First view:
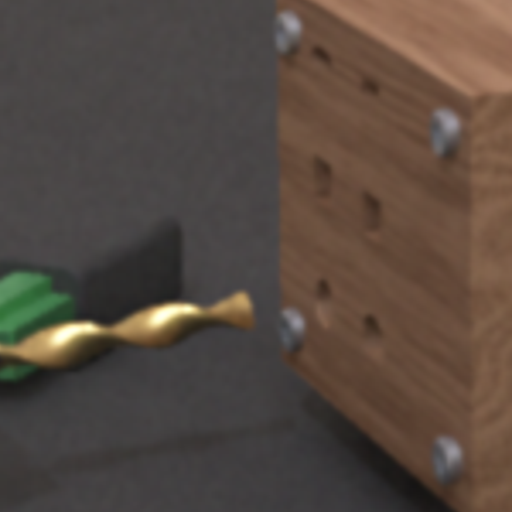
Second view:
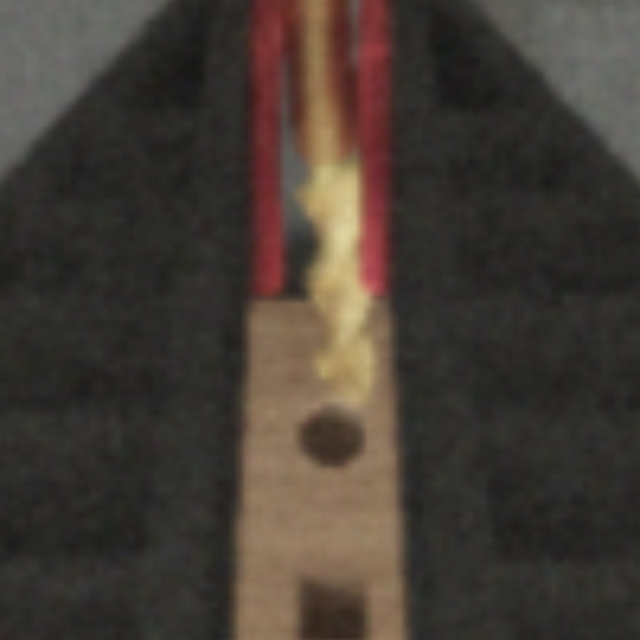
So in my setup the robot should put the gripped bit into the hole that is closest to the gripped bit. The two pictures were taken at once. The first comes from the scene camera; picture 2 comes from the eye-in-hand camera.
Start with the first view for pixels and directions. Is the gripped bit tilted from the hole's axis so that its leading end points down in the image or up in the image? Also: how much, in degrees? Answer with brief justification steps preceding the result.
Leading end at (248, 311)
20 mm back along its center line: (89, 341)
If it were straight, that would be at (87, 334)
The difference has a component of 7.7 px down in the image
At about 8.73 px/mm, that's 7.7 / 8.73 = 0.9 mm
Its tail end leans asin(0.9 / 20) = 3° that way, so its leading end points up in the image
=> 3° up
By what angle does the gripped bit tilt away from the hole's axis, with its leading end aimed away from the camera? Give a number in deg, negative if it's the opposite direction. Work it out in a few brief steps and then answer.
If it were straight, the gripped bit would be seen about 71° from end-on
It's seen about 69° from end-on
Its tail end leans 71 - 69 = 2° closer to the camera, so its leading end points farther from the camera
=> 2
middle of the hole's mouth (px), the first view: (324, 302)
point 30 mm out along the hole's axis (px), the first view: (83, 337)
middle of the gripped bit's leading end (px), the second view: (344, 382)
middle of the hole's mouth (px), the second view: (332, 433)
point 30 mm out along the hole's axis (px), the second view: (334, 256)
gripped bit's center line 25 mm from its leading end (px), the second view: (331, 217)
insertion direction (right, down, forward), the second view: [0.00, 0.64, 0.77]
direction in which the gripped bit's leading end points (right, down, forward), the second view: [0.04, 0.66, 0.75]
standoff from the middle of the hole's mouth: 9.3 mm
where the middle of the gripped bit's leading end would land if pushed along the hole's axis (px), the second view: (343, 433)
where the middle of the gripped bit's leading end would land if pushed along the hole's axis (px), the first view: (321, 300)
